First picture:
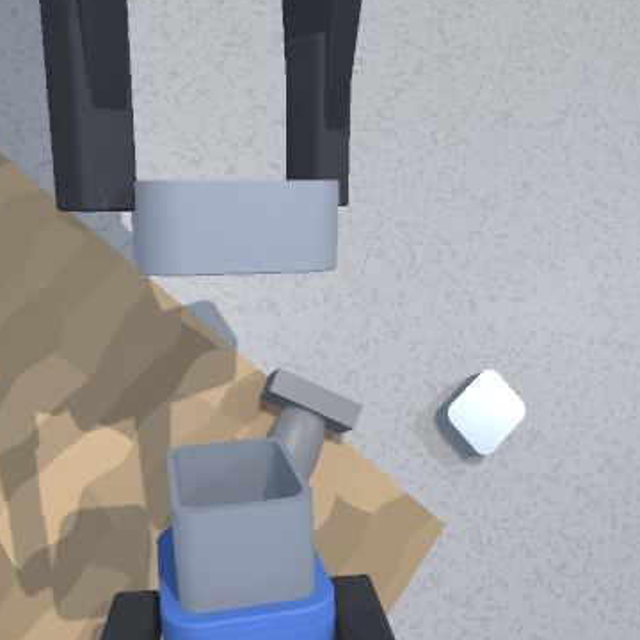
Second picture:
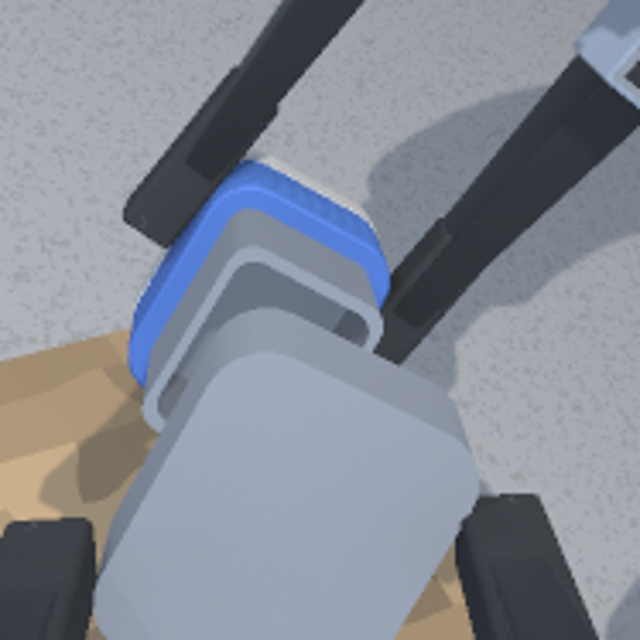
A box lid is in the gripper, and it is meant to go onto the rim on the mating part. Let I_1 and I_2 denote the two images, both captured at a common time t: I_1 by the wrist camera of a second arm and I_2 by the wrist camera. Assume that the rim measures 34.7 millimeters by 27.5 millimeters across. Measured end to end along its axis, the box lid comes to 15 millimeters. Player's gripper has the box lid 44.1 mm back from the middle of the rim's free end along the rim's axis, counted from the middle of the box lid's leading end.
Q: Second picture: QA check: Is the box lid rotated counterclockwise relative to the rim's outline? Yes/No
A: Yes
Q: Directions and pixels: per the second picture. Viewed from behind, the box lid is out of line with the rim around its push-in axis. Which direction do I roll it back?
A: Clockwise
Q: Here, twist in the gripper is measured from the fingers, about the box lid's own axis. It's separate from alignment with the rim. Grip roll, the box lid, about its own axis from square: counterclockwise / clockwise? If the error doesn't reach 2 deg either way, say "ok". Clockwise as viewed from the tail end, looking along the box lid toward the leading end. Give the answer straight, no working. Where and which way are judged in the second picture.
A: clockwise
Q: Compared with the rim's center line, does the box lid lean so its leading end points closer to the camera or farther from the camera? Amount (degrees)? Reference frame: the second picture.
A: 1 deg farther
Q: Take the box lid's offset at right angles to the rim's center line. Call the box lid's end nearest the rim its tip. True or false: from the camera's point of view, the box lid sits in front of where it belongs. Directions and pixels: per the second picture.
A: True
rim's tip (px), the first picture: (233, 470)
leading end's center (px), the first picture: (227, 262)
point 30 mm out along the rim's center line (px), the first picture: (225, 332)
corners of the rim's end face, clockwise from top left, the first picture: (165, 447), (280, 435), (317, 498), (172, 516)
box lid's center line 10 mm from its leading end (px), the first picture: (226, 208)
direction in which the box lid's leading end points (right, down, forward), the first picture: [0.01, 0.97, 0.26]
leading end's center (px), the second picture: (284, 484)
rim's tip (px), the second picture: (263, 368)
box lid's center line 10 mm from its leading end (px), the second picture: (285, 524)
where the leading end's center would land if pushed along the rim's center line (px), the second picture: (271, 348)
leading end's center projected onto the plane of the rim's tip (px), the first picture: (238, 477)
